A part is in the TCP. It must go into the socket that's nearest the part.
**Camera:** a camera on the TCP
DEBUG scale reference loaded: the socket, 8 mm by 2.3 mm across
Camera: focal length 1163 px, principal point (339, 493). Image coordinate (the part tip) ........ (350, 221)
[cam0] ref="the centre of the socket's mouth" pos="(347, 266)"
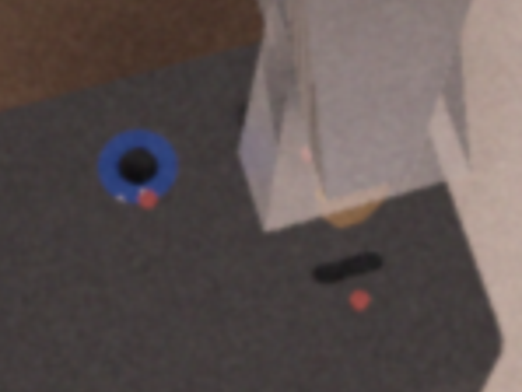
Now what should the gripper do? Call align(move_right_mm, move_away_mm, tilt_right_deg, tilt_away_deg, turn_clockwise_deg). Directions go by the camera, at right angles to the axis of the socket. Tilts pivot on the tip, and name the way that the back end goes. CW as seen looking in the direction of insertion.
align(0.1, -0.1, 0, 0, 0)

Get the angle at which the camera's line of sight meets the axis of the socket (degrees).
23.3 degrees

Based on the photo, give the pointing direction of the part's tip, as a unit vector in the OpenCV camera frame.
[-0.02, 0.22, 0.98]

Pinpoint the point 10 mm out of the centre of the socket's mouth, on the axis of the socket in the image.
(351, 227)

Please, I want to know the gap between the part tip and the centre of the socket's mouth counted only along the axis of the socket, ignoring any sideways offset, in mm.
11 mm

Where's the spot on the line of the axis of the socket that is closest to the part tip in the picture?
(351, 222)

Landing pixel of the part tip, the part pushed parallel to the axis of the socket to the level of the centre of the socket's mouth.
(347, 265)

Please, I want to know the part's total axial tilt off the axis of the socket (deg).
0.4 degrees
